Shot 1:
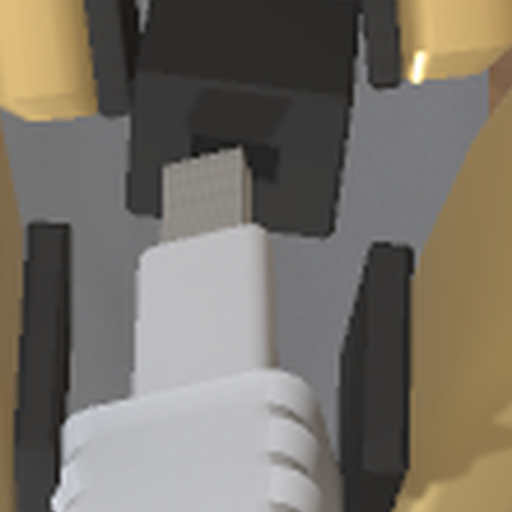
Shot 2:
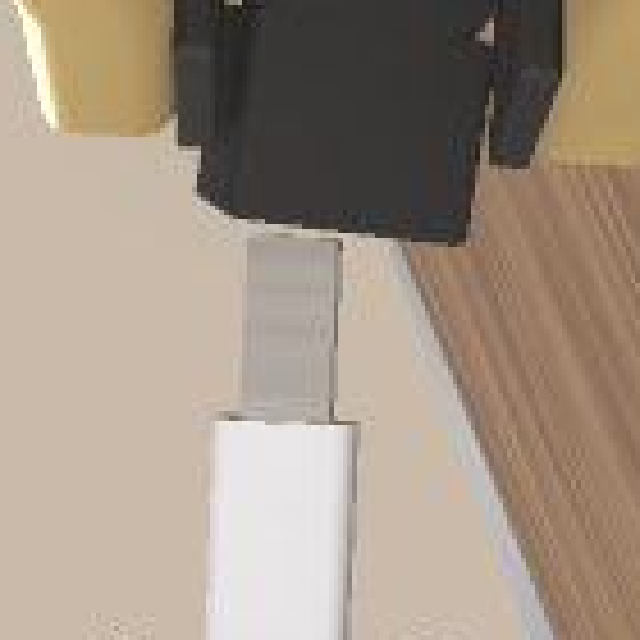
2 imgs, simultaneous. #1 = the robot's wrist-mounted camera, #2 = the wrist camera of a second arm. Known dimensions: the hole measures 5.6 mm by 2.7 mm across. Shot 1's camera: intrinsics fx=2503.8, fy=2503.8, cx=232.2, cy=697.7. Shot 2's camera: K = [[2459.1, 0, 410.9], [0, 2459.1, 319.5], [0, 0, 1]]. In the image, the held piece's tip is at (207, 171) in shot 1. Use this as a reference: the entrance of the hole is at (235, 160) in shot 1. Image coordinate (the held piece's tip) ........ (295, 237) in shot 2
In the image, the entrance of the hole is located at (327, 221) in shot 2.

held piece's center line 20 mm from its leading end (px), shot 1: (206, 344)
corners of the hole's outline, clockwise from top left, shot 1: (194, 137), (280, 148), (275, 183), (191, 172)
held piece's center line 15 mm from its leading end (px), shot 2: (283, 491)
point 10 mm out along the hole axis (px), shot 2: (302, 388)
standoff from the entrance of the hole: 1.2 mm
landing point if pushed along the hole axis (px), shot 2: (297, 217)
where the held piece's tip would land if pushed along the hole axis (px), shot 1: (209, 161)
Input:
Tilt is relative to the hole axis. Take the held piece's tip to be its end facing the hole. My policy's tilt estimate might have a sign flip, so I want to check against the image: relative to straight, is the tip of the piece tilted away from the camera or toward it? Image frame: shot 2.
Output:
The tip is tilted away from the camera.
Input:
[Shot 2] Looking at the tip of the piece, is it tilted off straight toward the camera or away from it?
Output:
Away
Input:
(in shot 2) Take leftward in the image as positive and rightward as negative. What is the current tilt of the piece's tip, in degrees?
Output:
6°
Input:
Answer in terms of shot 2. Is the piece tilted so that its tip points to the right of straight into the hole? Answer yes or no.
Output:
no
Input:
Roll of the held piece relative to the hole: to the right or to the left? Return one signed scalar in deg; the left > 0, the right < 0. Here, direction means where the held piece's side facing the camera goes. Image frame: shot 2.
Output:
21
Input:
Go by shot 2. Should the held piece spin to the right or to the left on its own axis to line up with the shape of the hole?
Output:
right
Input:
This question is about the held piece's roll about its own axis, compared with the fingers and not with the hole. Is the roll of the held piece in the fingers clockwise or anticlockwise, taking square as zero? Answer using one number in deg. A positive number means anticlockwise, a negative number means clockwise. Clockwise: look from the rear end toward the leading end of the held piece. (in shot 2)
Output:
19
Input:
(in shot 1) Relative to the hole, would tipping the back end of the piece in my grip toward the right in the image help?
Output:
No
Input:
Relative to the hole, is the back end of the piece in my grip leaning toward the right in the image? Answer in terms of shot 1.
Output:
Yes
